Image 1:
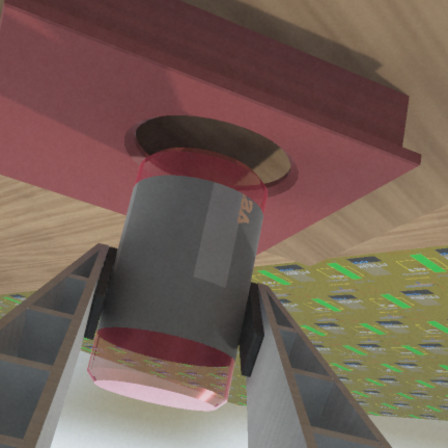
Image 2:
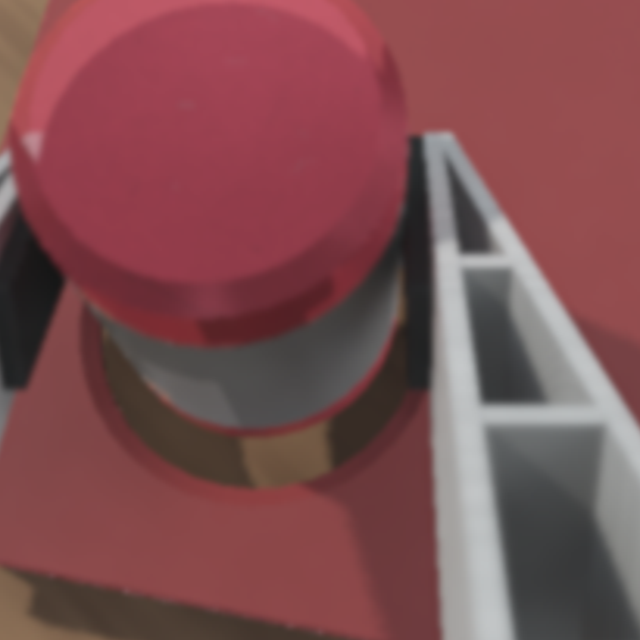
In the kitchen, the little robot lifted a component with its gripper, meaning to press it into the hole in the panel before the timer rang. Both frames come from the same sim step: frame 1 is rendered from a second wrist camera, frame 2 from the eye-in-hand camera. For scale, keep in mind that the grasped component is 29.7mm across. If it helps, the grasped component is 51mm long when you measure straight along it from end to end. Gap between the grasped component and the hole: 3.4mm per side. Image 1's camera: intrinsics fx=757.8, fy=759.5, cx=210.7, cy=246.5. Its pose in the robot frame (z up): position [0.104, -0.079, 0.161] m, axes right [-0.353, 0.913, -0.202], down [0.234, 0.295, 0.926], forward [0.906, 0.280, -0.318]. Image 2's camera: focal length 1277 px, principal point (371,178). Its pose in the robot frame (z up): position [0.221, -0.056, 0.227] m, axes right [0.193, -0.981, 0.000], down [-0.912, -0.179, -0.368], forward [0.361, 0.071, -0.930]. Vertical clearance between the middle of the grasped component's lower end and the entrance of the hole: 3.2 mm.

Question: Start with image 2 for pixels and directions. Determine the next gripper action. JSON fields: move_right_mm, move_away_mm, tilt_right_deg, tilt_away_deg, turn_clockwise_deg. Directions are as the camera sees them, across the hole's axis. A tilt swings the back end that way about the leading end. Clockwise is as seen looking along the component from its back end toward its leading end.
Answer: {"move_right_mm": -0.8, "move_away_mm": -0.7, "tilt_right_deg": 0, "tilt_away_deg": 0, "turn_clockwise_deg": 0}
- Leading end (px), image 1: (204,174)
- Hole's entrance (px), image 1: (210,161)
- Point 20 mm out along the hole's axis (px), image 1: (192,242)
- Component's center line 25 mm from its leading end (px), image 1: (181,278)
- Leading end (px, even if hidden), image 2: (262,305)
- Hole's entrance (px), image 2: (260,320)
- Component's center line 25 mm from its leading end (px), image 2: (240,230)
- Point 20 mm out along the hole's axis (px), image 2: (243,266)
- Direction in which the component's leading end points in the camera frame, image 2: [0.00, 0.37, 0.93]
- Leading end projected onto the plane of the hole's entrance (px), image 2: (264,313)
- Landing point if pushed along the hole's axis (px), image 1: (207,162)

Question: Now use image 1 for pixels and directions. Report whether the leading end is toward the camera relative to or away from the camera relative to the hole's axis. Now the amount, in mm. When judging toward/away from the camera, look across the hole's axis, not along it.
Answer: 0.8 mm away

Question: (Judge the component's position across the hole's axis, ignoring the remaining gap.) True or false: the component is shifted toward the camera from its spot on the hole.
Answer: False
